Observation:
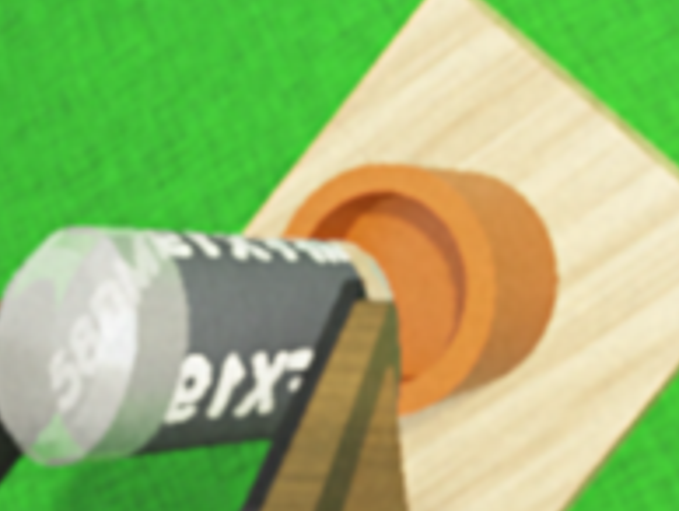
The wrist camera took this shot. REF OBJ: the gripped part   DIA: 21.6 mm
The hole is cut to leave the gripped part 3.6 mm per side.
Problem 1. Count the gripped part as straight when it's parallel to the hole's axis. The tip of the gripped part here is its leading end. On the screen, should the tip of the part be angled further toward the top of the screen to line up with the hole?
Yes
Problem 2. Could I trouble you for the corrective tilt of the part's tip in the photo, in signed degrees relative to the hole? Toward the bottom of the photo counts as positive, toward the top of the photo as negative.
-6°
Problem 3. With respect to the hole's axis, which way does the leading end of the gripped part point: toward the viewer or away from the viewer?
toward
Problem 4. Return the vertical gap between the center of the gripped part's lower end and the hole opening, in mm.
31.9 mm
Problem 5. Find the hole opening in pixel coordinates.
[378, 287]
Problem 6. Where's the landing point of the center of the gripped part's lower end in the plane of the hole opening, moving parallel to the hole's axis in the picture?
[447, 313]
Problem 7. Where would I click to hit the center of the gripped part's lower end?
[340, 334]
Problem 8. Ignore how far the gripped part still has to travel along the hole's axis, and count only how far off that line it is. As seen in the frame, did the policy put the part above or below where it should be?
Below
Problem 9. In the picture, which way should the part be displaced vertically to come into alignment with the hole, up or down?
Up
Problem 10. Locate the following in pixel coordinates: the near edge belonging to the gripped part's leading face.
[394, 324]
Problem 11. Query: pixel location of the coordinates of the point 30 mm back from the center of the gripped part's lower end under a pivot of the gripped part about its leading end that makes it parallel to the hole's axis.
[187, 365]
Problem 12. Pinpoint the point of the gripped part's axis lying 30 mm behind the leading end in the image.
[122, 341]
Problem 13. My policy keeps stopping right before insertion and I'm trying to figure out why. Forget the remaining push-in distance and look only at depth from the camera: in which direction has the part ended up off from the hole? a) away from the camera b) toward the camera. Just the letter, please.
b
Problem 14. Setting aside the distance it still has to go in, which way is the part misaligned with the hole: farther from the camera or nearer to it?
Nearer
